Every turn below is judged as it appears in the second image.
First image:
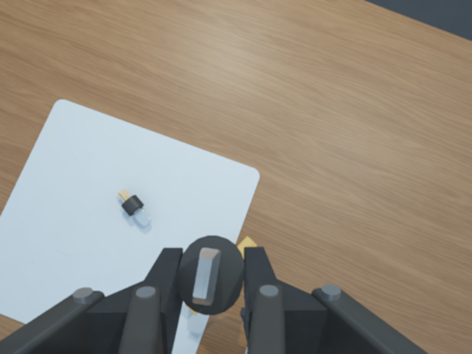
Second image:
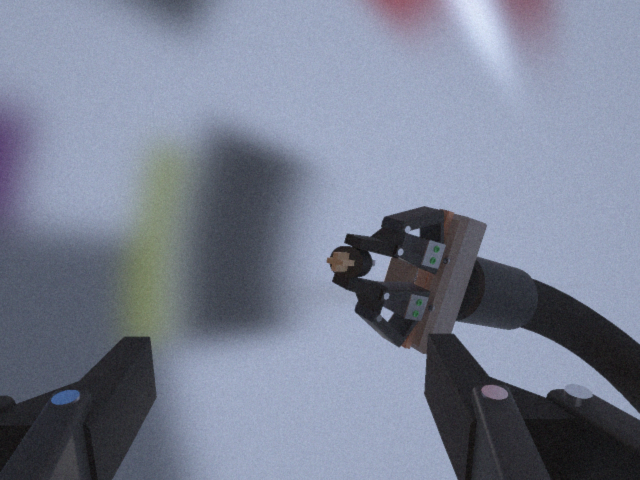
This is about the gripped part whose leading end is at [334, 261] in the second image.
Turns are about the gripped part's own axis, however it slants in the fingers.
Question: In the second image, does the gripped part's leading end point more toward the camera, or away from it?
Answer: Toward

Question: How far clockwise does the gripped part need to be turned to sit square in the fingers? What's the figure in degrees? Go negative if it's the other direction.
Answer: 9

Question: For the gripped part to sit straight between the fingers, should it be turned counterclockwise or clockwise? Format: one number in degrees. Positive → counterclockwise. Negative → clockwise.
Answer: -9
